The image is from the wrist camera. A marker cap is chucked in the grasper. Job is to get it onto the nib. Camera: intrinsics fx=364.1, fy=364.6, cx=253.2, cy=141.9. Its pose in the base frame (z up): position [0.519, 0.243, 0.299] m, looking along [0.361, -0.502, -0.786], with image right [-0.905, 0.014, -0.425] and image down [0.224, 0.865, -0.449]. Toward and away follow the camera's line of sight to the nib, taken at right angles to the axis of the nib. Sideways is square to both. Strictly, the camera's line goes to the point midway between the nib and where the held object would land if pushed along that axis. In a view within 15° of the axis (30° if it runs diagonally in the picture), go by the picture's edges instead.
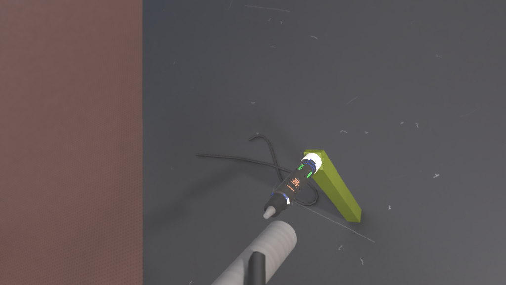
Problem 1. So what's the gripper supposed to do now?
Tilt the marker cap's tail end 3.4° right, pivoting on its leading end. Shift the marker cap 9.8 mm left and 7.5 mm away from the camera. Then slide it straight on.
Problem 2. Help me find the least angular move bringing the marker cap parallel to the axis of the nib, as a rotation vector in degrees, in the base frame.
[-2, -1, 2]
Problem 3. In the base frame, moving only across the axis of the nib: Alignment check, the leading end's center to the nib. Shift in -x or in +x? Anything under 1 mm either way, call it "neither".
+x
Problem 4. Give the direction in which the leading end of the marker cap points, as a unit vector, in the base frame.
[-0.23, -0.66, -0.72]
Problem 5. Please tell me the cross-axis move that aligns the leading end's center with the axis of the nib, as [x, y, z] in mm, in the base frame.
[11.8, -3.5, 0.3]
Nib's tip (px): [266, 216]
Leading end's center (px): [282, 234]
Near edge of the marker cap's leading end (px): [290, 225]
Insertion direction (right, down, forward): [0.45, -0.33, 0.83]
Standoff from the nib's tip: 11.0 mm
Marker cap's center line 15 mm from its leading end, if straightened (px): [266, 257]
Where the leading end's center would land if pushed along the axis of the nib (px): [292, 220]
